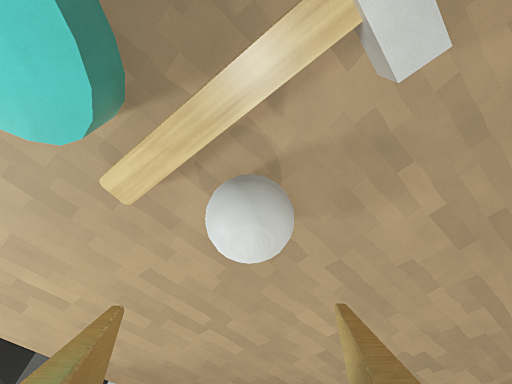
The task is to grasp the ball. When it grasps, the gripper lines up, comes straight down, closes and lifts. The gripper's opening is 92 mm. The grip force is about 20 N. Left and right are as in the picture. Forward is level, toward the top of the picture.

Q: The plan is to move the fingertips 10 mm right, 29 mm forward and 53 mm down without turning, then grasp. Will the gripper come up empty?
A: Yes

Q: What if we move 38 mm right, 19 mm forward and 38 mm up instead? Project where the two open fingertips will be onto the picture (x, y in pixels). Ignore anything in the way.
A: [188, 379] and [506, 375]

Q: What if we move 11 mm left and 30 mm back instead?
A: [116, 348] and [304, 346]

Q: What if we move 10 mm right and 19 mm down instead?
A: [158, 273] and [344, 272]

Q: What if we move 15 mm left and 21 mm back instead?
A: [103, 337] and [298, 335]

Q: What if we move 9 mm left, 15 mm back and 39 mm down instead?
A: [139, 267] and [298, 266]

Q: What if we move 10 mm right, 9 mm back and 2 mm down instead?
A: [152, 316] and [352, 314]
